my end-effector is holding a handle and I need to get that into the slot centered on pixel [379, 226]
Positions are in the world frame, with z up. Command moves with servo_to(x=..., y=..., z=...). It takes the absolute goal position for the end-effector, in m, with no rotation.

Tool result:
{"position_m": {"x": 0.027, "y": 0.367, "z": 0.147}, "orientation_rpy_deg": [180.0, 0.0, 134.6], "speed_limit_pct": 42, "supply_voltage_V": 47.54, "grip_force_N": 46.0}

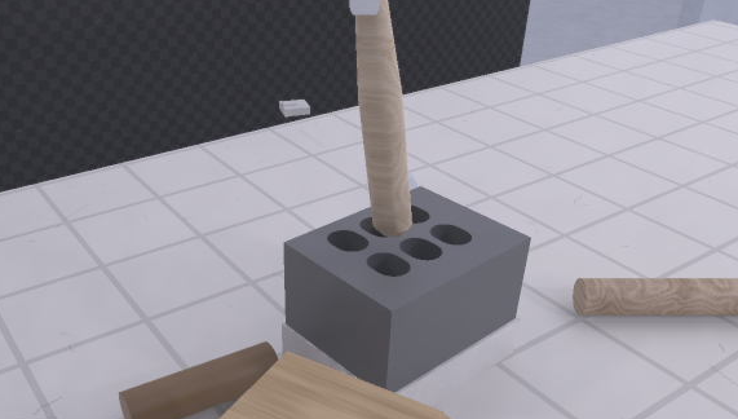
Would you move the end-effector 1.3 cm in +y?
servo_to(x=0.027, y=0.380, z=0.147)
